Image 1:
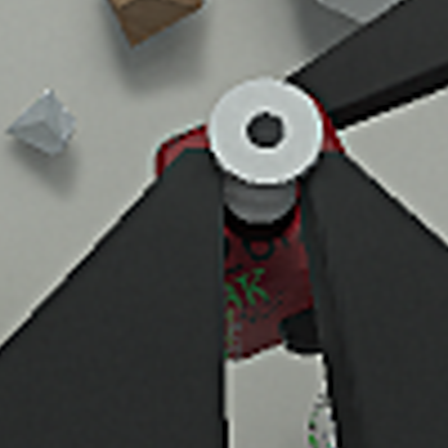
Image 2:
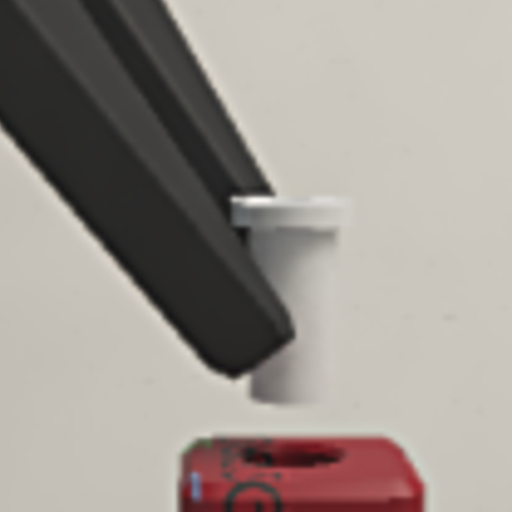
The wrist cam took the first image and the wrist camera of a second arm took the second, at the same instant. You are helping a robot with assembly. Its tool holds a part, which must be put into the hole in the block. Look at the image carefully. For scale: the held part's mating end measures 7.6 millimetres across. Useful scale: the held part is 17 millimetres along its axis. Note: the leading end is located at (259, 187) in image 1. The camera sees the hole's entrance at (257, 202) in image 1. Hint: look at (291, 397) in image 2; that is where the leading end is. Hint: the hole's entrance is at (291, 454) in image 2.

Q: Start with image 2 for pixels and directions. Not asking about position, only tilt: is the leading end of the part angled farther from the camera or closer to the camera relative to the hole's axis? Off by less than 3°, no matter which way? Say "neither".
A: neither

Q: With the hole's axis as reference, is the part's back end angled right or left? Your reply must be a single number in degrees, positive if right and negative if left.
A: 0

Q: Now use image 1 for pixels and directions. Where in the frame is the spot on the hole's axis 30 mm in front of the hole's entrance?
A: (269, 99)

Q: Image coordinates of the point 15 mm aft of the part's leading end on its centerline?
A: (265, 138)

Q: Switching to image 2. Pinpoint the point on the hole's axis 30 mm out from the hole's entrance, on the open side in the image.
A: (292, 110)

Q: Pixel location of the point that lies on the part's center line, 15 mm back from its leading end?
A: (292, 225)

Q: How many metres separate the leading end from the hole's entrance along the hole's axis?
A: 0.005 m

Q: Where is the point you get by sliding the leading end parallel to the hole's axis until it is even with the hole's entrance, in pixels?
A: (291, 454)

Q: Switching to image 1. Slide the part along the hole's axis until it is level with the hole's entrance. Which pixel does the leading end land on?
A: (257, 202)
